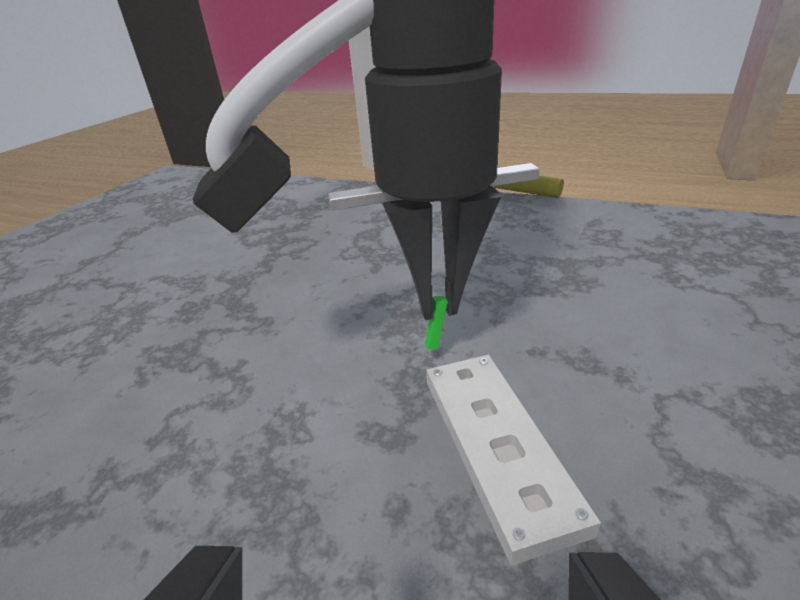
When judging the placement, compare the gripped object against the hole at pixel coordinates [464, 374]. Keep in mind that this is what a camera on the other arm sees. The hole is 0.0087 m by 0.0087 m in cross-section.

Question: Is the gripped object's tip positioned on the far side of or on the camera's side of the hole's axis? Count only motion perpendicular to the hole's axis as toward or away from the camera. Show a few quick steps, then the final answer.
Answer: Bottom at (431, 345), hole at (464, 374)
Gap along the axis ≈ 0.9 mm
Pushed straight in, it lands at (431, 346)
Its miss has a component of 27.3 px away from the camera
Scale that way ≈ 1.09 px/mm
Offset = 27.3 / 1.09 = 25.0 mm
Answer: far side
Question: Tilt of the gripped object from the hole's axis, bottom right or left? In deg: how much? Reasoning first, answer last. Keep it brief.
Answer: Bottom at (431, 345)
30 mm back along its center line: (439, 306)
If it were straight, that would be at (429, 307)
The difference has a component of 9.4 px right
At about 1.67 px/mm, that's 9.4 / 1.67 = 5.6 mm
Its top leans asin(5.6 / 30) = 11° that way, so its bottom points left
Answer: left, 11°
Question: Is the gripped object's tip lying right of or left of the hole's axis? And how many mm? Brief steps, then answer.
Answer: Bottom at (431, 345), hole at (464, 374)
Gap along the axis ≈ 0.9 mm
Pushed straight in, it lands at (431, 346)
Its miss has a component of 32.9 px left
Scale that way ≈ 1.64 px/mm
Offset = 32.9 / 1.64 = 20.1 mm
Answer: left, 20.1 mm
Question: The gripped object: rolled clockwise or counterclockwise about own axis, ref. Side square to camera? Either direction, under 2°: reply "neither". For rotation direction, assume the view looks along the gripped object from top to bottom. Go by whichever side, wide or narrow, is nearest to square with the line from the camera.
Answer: counterclockwise
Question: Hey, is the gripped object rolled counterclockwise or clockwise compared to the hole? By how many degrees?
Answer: clockwise, 3°
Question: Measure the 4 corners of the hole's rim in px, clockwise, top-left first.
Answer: (455, 371), (469, 367), (474, 377), (460, 380)
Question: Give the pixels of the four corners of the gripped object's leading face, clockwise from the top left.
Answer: (424, 342), (435, 341), (438, 349), (427, 349)
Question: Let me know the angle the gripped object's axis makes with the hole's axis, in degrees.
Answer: 11°
